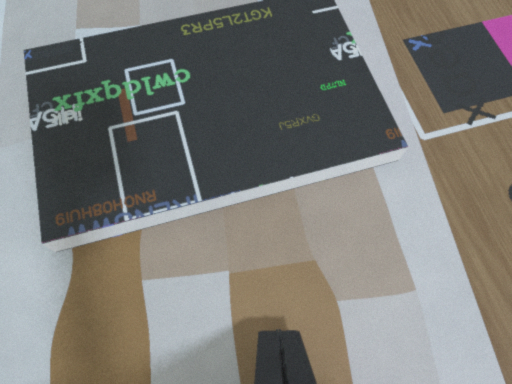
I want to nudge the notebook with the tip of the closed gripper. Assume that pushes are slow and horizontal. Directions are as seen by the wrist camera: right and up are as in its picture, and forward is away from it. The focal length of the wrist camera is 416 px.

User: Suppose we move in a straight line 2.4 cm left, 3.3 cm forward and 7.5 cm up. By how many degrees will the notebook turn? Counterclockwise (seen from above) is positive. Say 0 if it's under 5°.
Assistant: 0
